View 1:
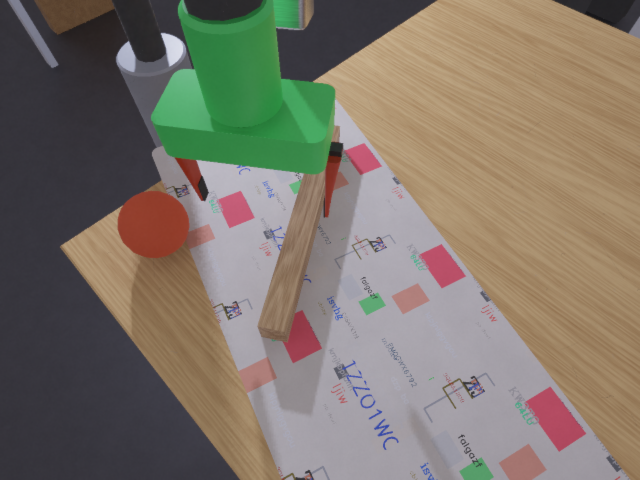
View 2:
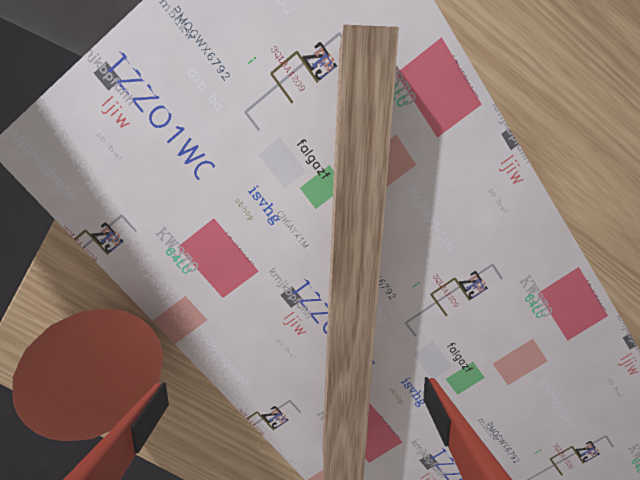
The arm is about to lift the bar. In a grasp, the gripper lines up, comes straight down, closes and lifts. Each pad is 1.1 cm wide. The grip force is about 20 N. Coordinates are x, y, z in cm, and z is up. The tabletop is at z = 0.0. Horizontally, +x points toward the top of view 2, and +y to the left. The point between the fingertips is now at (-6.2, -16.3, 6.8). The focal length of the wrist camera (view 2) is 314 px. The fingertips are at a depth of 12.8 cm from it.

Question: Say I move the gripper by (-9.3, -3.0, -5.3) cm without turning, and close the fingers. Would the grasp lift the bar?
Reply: Yes.

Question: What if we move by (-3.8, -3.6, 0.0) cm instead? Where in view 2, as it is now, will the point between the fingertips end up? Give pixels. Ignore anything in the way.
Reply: (380, 467)

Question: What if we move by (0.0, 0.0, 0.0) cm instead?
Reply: (296, 390)
